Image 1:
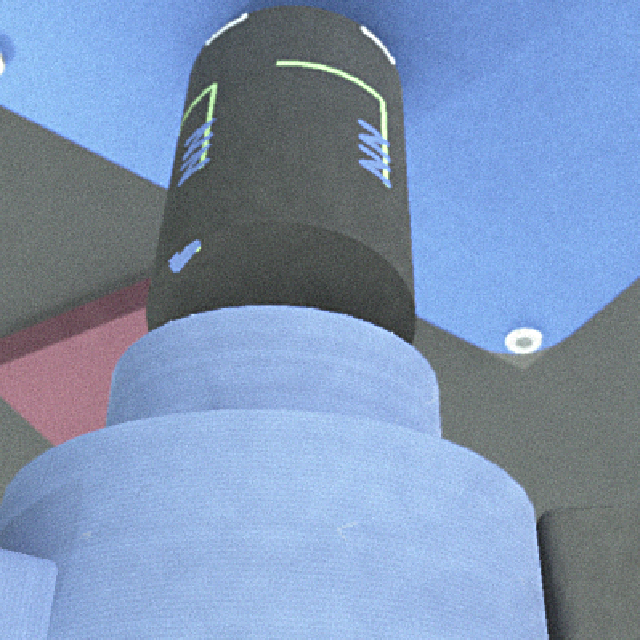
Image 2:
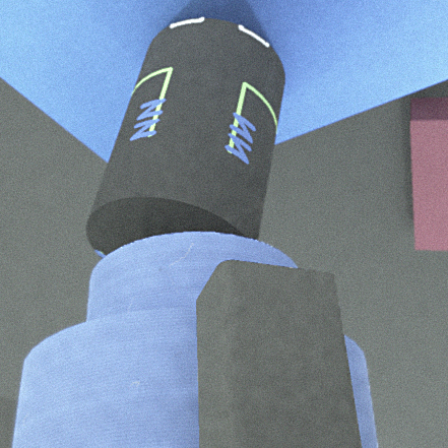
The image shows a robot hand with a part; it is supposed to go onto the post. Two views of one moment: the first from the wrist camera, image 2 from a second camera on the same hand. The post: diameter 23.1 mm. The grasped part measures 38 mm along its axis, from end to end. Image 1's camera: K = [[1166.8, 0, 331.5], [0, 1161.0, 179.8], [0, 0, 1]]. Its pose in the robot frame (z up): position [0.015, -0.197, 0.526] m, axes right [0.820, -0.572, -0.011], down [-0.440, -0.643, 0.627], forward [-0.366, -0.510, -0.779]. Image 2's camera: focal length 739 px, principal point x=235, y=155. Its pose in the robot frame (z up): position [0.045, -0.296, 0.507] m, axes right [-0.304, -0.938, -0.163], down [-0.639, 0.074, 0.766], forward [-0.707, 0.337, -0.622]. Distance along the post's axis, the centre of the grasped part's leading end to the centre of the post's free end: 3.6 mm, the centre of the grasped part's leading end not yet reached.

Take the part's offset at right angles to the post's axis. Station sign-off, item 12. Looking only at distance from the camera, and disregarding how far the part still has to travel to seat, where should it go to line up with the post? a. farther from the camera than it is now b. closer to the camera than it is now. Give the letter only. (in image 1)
b
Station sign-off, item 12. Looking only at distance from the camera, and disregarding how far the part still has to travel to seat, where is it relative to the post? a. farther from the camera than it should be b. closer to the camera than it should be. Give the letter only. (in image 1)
a
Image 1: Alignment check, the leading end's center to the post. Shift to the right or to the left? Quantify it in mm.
0 mm
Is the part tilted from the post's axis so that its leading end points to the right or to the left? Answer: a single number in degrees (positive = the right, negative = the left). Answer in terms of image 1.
-1
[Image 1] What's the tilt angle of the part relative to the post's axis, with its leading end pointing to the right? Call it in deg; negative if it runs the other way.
-1
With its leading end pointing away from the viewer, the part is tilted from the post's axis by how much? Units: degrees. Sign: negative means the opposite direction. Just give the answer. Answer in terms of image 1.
-12
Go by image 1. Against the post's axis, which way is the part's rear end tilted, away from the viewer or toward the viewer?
Away
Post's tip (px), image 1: x=281, y=323
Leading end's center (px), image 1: x=275, y=391
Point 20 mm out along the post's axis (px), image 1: x=268, y=523
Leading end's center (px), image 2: x=196, y=283
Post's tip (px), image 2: x=169, y=248
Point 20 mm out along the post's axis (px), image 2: x=132, y=391
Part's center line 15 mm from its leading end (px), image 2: x=196, y=396
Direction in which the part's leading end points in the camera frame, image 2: [-0.03, -0.81, 0.59]
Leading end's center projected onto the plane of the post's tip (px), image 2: x=201, y=259
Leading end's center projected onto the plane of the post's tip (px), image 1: x=277, y=360
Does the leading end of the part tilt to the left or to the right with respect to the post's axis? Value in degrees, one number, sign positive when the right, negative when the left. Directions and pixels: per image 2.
-12
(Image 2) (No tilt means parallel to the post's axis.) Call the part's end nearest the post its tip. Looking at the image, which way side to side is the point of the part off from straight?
Left
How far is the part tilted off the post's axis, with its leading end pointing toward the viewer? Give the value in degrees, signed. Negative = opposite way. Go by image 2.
1
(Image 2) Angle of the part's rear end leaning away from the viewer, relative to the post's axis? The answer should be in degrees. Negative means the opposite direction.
1
